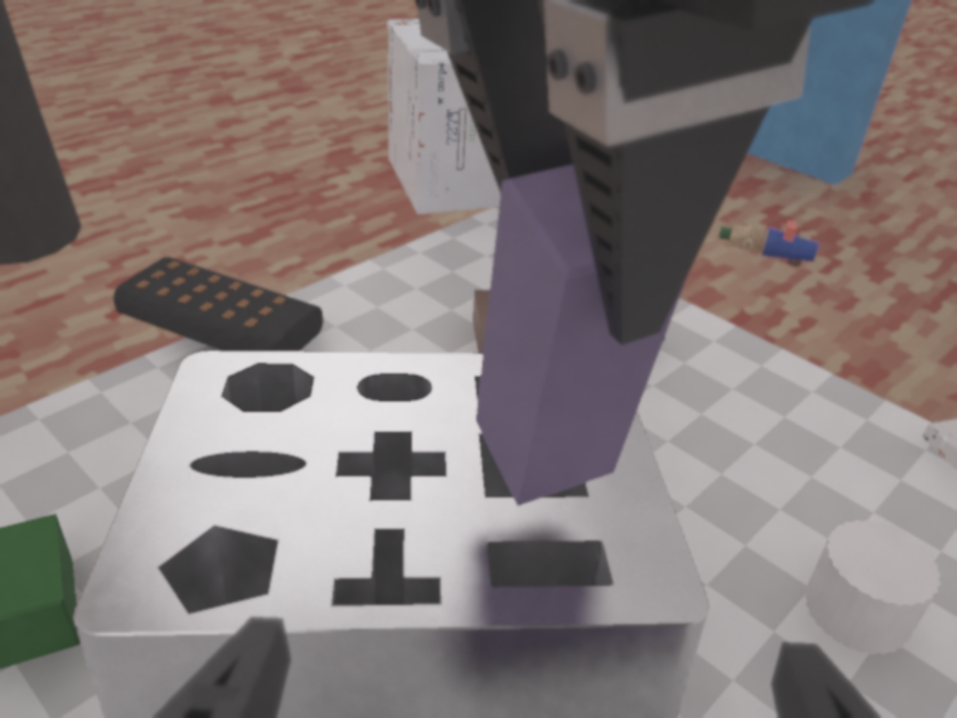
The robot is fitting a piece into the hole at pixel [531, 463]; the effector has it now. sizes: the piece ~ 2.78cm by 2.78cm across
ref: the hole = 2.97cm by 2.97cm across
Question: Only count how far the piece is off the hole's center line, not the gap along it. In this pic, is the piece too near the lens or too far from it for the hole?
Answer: Too near
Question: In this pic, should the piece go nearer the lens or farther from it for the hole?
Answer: Farther
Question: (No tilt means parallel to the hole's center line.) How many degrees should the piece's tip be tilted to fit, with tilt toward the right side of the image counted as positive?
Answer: 4°
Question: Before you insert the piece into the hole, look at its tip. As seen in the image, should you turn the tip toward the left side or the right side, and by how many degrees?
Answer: The right side, 4 degrees
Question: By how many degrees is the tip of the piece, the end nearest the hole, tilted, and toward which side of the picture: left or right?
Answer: 4° to the left
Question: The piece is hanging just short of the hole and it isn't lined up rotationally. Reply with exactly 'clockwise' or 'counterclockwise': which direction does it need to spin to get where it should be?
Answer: clockwise
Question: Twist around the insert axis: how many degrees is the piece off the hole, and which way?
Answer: 20°, counterclockwise
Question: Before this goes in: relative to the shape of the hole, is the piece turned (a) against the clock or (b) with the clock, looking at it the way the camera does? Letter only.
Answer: a
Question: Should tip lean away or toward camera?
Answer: toward
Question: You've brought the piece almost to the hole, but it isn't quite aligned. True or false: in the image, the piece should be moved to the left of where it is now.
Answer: True
